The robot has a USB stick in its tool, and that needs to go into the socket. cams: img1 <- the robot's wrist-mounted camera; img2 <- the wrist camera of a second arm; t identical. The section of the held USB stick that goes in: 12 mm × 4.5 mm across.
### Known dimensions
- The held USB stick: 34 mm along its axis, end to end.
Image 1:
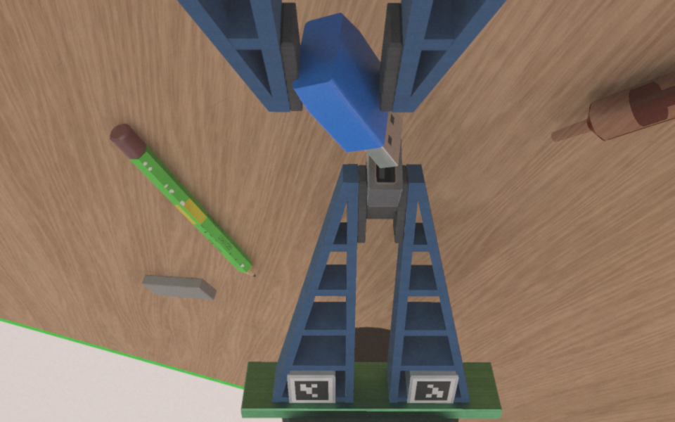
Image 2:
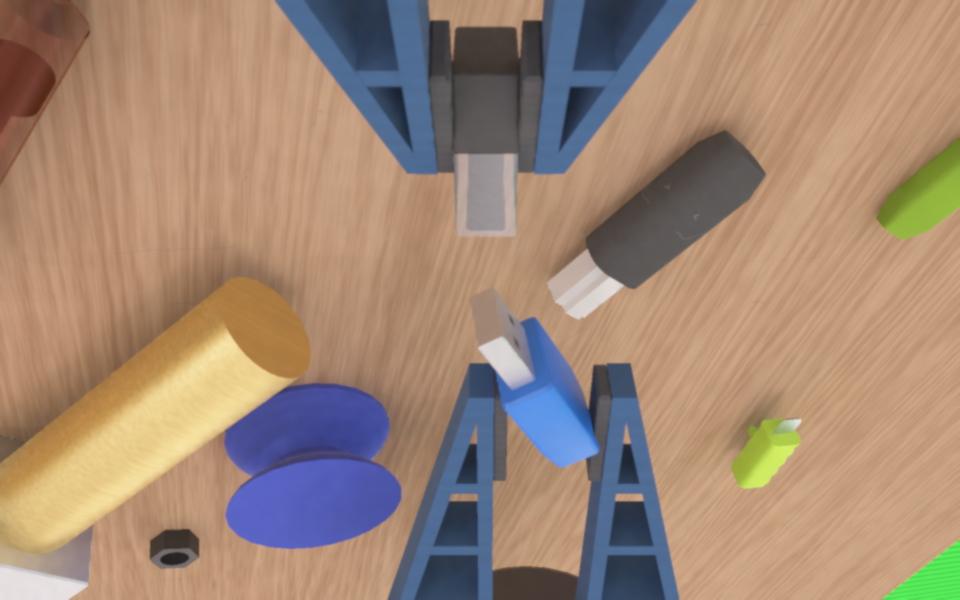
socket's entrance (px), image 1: (385, 160)
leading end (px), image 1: (391, 144)
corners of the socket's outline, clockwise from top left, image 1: (375, 138), (394, 138), (395, 182), (376, 182)
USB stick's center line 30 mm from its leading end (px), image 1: (328, 63)
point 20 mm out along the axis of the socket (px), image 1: (391, 123)
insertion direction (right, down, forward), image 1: [0.00, 0.32, 0.95]
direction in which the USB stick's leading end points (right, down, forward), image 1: [0.46, 0.40, 0.79]
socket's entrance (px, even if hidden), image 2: (485, 206)
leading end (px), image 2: (485, 316)
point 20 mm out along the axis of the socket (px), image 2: (485, 310)
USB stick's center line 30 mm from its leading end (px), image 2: (561, 415)
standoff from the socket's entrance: 18 mm
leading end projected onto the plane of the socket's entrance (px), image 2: (485, 221)
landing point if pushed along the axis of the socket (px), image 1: (386, 174)

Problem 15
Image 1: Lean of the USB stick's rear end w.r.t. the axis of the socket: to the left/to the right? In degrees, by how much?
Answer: left, 28.4°

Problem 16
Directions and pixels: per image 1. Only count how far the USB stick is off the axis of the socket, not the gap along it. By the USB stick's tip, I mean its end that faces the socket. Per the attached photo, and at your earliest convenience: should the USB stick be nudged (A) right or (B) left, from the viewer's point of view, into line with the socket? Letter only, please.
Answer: B

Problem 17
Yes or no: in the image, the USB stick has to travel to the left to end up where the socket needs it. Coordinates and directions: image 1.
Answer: Yes

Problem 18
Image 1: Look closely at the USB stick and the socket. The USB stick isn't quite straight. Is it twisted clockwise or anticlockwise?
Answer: clockwise

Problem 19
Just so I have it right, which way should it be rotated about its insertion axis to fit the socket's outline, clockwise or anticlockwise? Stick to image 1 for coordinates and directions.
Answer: Anticlockwise

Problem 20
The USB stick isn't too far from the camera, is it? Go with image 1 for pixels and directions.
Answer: No, it isn't.

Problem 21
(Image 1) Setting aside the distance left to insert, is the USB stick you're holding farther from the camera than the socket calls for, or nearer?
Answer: Nearer

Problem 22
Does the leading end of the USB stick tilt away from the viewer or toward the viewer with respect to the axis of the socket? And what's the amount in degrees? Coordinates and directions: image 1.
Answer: toward, 2.2°

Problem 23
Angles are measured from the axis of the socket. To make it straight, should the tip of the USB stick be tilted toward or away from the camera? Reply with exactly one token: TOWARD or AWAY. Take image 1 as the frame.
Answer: AWAY

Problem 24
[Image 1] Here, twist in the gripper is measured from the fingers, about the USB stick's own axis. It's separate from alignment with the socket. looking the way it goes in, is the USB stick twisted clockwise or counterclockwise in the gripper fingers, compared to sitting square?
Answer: clockwise

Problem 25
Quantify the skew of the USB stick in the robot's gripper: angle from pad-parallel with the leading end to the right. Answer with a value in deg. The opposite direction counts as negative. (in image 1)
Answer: 27.4
